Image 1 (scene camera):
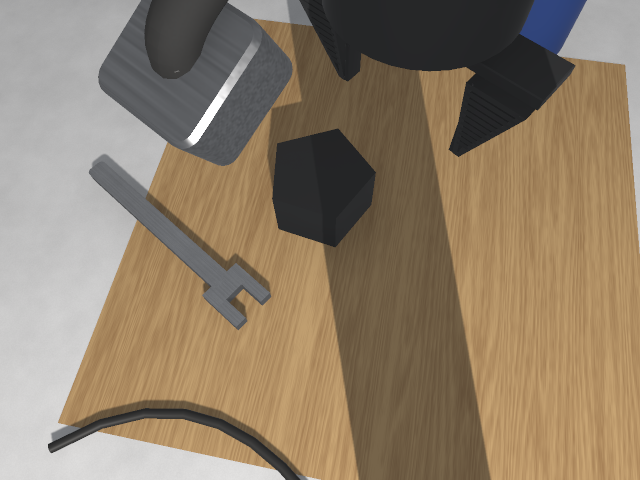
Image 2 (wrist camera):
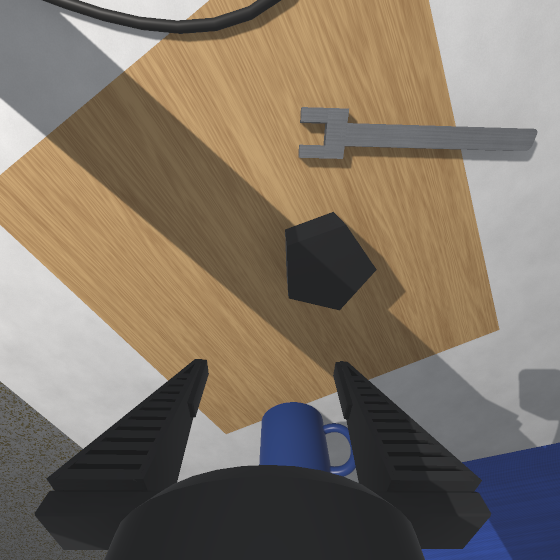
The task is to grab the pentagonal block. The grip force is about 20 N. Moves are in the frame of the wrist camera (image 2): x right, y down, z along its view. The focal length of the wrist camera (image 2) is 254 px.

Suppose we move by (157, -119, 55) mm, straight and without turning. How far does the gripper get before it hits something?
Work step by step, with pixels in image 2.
Path of the gripper's tip: (271, 367) to (483, 182)
Height above the table: 120 mm to 19 mm
Nothing is in the way.
Answer: All the way

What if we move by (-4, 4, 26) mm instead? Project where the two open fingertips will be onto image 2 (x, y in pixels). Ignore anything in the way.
(214, 358) and (319, 360)

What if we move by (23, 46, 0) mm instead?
(252, 453) and (377, 454)
